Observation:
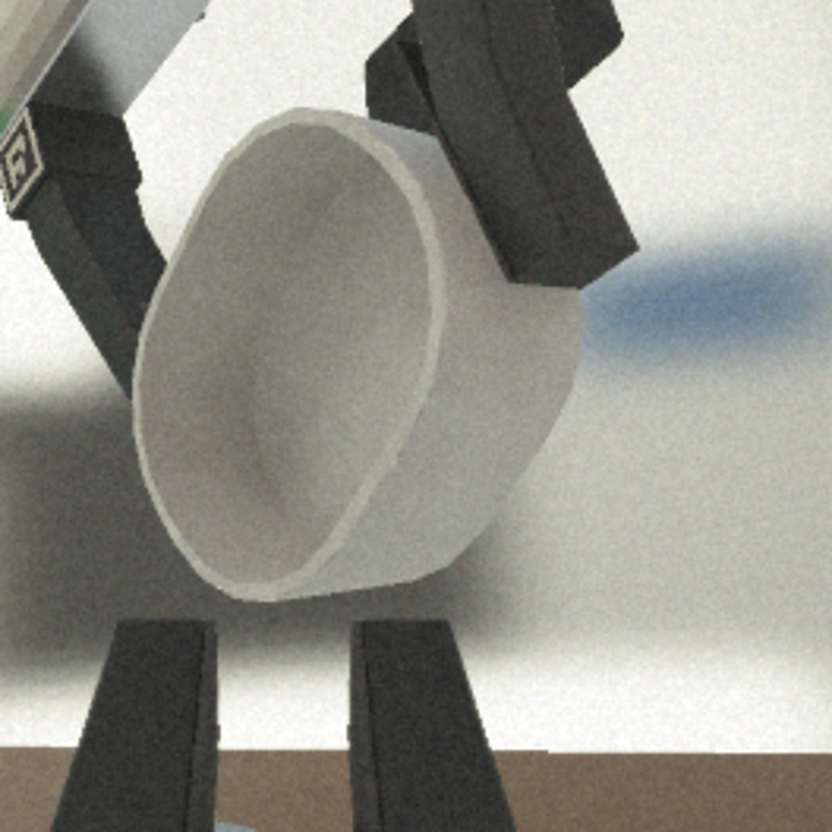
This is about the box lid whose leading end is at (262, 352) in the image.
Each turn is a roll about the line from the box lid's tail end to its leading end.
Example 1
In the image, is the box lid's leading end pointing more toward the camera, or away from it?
toward
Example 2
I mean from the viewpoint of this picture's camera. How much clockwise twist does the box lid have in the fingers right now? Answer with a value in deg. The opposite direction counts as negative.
-23
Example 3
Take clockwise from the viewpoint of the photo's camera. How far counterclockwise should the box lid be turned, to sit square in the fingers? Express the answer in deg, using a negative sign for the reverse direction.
-23
